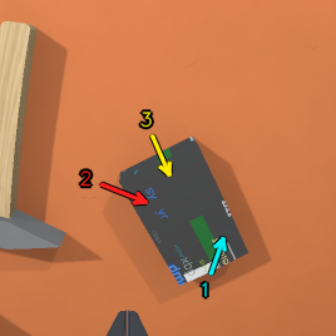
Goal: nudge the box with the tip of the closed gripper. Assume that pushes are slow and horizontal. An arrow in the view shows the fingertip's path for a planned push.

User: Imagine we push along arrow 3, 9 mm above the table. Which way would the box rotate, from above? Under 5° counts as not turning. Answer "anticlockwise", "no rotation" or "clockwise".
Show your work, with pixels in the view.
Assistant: The push goes from [152, 136] to [169, 174].
In the view, it goes mostly down.
The center of mass is at [186, 214].
The push's line passes through the center of mass.
Pushing down, through the center of mass, slides it with almost no turn.
Answer: no rotation
